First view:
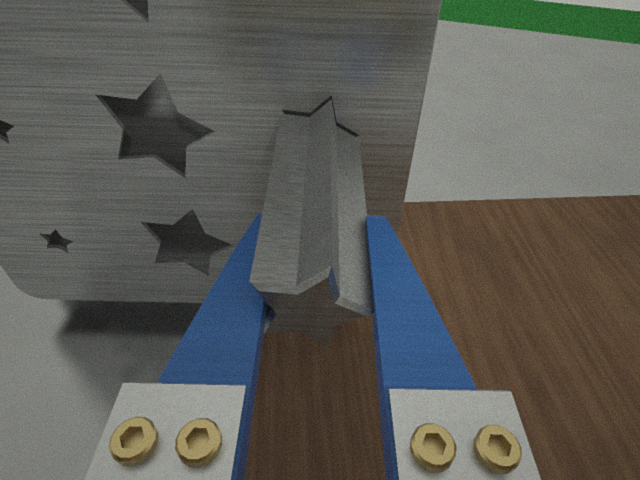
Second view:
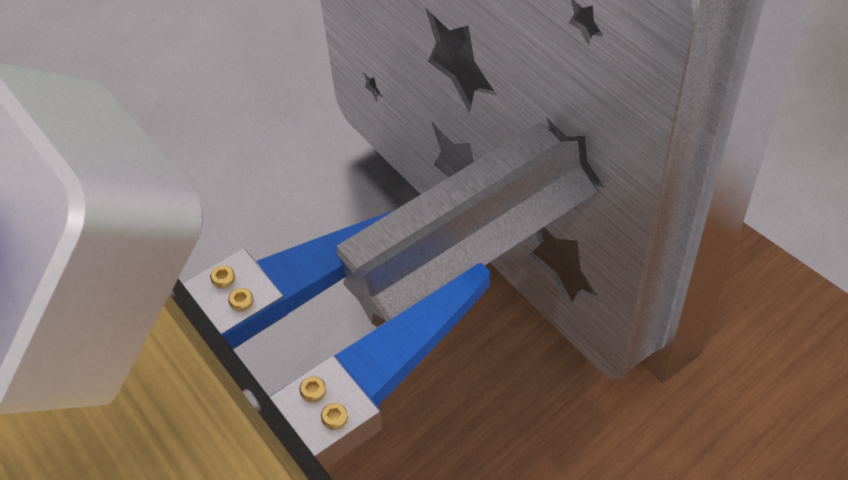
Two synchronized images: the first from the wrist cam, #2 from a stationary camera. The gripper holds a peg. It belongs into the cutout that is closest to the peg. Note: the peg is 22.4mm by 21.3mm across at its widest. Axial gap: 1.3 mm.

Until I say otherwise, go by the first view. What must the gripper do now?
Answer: It's lined up and straight, so push it straight in.
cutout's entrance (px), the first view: (317, 134)
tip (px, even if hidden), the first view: (316, 136)
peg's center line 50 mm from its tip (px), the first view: (310, 263)
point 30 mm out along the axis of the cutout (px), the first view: (313, 197)
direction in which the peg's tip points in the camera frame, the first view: [0.01, -0.68, 0.74]
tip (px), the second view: (567, 161)
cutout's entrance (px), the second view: (571, 159)
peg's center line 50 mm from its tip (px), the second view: (403, 264)
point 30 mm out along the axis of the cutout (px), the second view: (476, 219)
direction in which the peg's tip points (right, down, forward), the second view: [0.80, -0.50, 0.34]
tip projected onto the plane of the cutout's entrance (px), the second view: (571, 159)
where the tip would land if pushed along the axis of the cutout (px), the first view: (317, 134)
